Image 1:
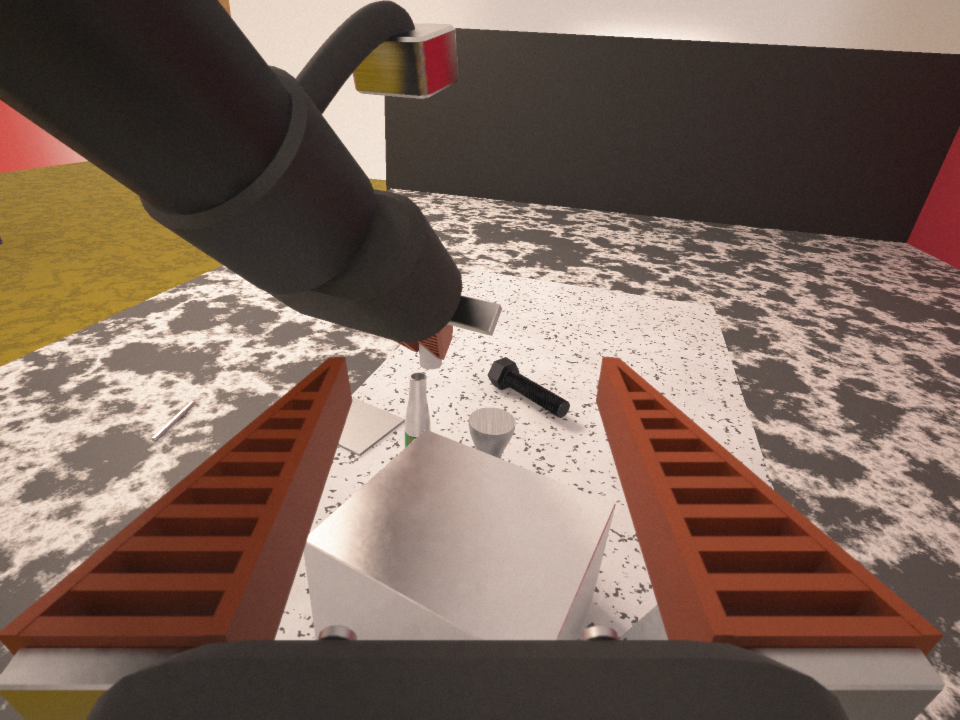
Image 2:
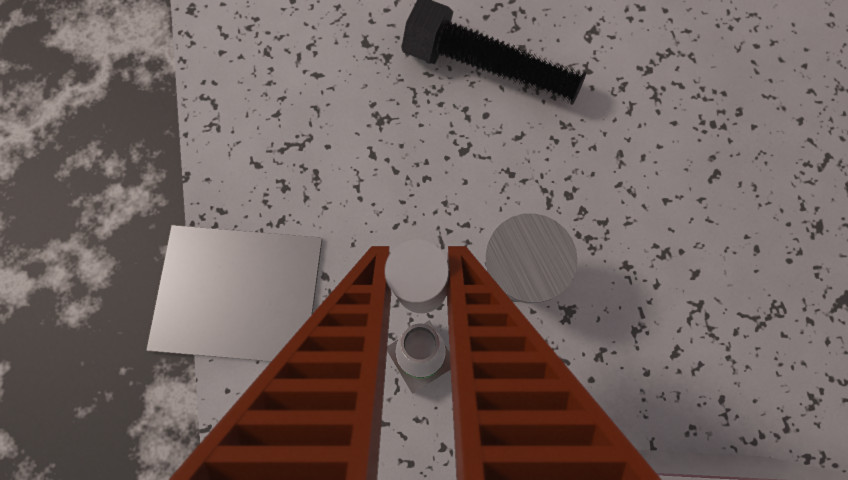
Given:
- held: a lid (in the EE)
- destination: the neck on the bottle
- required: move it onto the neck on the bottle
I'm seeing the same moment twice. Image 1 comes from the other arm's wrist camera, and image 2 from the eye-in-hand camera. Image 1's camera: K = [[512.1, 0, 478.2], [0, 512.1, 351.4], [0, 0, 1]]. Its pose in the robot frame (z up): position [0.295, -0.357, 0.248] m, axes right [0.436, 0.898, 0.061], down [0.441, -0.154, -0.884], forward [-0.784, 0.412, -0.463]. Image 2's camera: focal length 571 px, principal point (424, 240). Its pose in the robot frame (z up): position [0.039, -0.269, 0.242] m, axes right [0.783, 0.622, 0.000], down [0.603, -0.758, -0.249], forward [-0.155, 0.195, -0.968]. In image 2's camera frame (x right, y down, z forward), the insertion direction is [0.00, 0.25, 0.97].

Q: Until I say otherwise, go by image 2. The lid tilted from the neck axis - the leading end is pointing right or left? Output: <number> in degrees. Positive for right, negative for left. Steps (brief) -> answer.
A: Leading end at (421, 287)
20 mm back along its center line: (418, 276)
If it were straight, that would be at (421, 273)
The difference has a component of 3.0 px left
At about 4.07 px/mm, that's 3.0 / 4.07 = 0.7 mm
Its rear end leans asin(0.7 / 20) = 2° that way, so its leading end points right
Answer: +2
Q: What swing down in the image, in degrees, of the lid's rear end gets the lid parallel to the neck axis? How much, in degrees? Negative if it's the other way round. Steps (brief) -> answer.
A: Leading end at (421, 287)
20 mm back along its center line: (418, 276)
If it were straight, that would be at (421, 273)
The difference has a component of 2.8 px down in the image
At about 4.0 px/mm, that's 2.8 / 4.0 = 0.7 mm
Its rear end leans asin(0.7 / 20) = 2° that way, so its leading end points up in the image
Answer: -2
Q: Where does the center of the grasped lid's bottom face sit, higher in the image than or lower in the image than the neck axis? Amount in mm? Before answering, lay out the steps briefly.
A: Leading end at (421, 287), neck at (419, 343)
Gap along the axis ≈ 1.6 mm
Pushed straight on, it lands at (421, 288)
Its miss has a component of 54.6 px up in the image
Scale that way ≈ 3.59 px/mm
Offset = 54.6 / 3.59 = 15.2 mm
Answer: 15.2 mm higher
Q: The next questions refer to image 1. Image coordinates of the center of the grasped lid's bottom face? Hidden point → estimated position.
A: (430, 364)
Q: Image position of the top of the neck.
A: (417, 376)
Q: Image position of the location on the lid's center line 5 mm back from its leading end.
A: (430, 357)
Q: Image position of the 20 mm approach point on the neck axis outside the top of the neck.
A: (418, 348)
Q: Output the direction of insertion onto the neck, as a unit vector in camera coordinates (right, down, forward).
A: [-0.06, 0.88, 0.46]
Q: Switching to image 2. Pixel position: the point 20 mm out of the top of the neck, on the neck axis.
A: (419, 337)
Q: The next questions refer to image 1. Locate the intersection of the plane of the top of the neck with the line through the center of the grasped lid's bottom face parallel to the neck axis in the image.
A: (430, 366)
